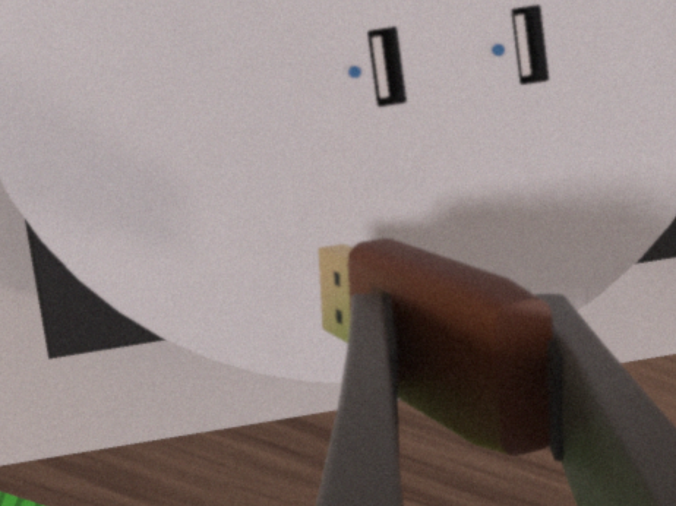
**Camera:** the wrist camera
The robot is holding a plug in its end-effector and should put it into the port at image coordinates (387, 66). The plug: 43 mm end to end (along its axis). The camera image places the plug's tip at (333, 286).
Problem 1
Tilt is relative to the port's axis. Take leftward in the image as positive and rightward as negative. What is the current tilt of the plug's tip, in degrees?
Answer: 19°

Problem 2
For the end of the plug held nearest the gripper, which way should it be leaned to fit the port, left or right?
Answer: left

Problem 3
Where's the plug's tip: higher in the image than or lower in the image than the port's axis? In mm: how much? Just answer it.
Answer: 30.5 mm lower

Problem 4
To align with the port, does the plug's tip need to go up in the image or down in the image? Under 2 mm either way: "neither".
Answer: Up

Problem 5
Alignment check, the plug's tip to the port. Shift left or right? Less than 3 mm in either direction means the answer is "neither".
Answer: Right

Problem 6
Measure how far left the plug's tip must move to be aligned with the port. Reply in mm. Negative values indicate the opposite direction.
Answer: -10.3

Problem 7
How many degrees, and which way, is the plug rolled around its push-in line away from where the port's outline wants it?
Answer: 6° clockwise.

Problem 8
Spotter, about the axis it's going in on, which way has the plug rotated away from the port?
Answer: Clockwise

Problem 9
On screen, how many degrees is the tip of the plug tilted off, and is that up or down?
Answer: 4°, down

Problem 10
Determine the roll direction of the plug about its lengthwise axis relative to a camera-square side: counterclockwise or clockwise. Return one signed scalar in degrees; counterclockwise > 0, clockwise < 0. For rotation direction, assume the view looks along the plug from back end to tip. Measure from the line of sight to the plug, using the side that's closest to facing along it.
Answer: 30

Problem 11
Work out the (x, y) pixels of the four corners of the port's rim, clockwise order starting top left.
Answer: (366, 30), (396, 26), (407, 102), (377, 107)

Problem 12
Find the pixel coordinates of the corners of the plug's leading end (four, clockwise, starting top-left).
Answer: (317, 247), (345, 243), (349, 324), (321, 329)

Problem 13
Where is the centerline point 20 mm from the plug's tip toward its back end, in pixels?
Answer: (407, 321)

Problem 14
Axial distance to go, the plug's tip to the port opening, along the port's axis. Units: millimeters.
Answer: Can't tell exactly from nearly end-on: roughly 9 to 26 mm. A look from the side would settle it.

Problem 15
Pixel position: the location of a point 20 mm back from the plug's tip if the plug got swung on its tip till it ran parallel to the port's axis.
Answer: (356, 337)

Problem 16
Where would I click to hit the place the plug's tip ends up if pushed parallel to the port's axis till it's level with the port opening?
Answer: (320, 257)
